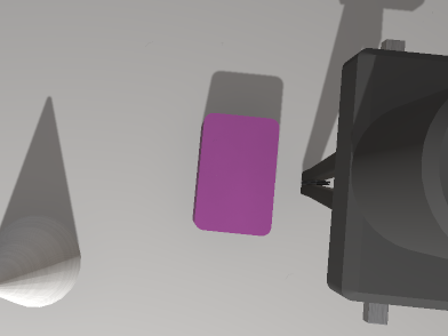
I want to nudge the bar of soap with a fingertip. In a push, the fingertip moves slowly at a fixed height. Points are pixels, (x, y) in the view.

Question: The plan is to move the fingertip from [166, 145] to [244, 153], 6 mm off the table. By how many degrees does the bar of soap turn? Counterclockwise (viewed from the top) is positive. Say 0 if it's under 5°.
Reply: -24
